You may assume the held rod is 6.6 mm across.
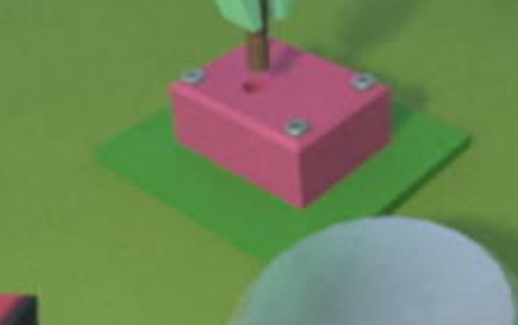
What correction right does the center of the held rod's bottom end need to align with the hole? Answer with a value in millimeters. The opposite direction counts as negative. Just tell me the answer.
-1.6
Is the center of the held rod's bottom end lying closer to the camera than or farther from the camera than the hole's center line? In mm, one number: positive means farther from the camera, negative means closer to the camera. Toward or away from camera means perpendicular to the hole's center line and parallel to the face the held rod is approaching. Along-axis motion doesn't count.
-1.9
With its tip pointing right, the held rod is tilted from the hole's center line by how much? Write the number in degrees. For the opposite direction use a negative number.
-3
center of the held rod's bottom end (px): (258, 66)
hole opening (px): (254, 86)
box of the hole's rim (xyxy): [242, 79, 266, 92]
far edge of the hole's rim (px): (254, 79)
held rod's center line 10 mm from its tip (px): (257, 38)
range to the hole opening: 30.5 cm
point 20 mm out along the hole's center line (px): (248, 29)
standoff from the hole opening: 7.9 mm
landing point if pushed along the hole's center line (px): (260, 88)
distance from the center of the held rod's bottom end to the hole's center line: 2.5 mm
